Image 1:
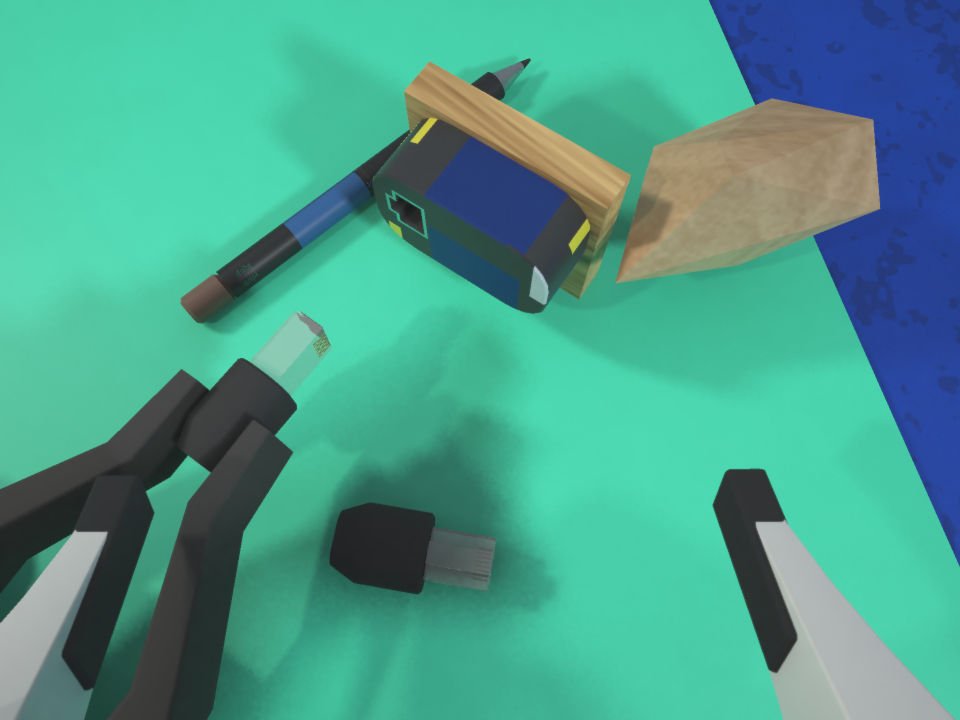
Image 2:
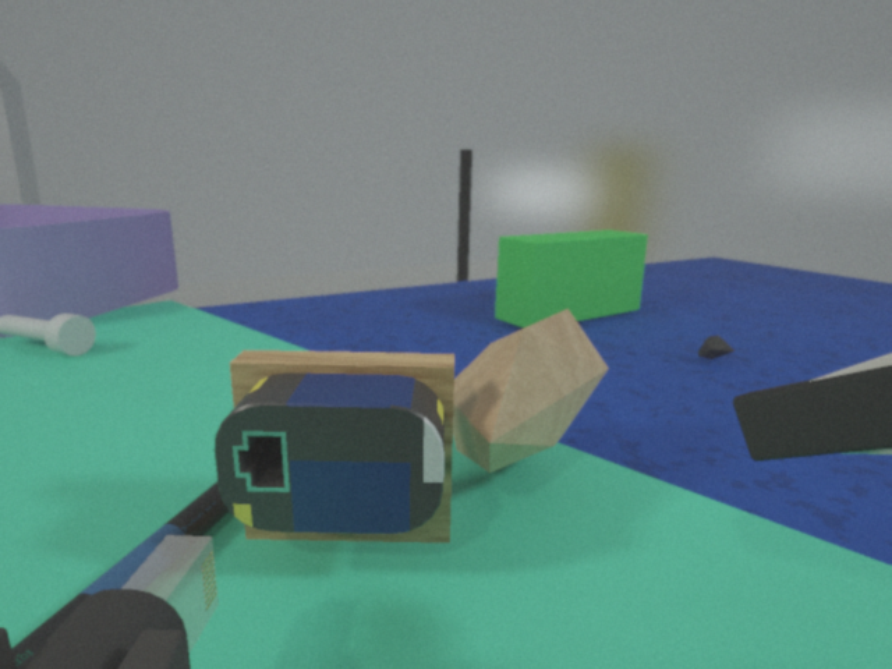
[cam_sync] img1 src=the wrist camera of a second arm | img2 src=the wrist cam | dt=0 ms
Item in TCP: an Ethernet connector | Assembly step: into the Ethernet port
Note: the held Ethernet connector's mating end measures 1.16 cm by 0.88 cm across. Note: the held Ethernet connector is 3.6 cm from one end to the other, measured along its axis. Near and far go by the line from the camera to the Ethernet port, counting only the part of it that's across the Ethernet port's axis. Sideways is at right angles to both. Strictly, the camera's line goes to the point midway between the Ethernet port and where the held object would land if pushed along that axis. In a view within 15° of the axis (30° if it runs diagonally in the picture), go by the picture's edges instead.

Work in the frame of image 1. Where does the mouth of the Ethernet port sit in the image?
(410, 215)
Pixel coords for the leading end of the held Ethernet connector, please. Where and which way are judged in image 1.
(316, 329)
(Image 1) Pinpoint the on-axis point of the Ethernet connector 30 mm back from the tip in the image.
(221, 438)
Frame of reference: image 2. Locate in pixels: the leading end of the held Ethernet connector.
(194, 569)
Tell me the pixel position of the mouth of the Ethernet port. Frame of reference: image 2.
(266, 461)
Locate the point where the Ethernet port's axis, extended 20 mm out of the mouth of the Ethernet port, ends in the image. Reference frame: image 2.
(230, 519)
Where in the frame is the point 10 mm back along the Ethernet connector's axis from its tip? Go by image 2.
(158, 619)
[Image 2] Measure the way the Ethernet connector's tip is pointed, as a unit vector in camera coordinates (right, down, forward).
[0.03, -0.25, 0.97]
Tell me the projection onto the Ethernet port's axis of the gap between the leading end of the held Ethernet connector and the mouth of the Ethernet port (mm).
34.4 mm
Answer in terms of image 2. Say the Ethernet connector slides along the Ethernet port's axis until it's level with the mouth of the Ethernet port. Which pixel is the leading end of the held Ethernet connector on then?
(266, 456)
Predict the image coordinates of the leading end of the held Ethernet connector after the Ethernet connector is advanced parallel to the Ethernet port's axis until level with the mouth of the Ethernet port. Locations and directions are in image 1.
(410, 212)
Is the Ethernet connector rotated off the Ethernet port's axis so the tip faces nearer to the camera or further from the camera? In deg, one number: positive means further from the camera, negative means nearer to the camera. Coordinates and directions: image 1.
1
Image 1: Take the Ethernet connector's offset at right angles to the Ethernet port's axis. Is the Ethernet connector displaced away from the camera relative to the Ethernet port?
No
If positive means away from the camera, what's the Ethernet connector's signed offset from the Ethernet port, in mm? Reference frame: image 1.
-1.2 mm
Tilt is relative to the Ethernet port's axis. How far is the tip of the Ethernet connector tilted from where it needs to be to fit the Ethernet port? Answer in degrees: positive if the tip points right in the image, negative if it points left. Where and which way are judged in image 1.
+2°
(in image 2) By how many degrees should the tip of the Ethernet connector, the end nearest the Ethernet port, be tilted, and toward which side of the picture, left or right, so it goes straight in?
2° to the left
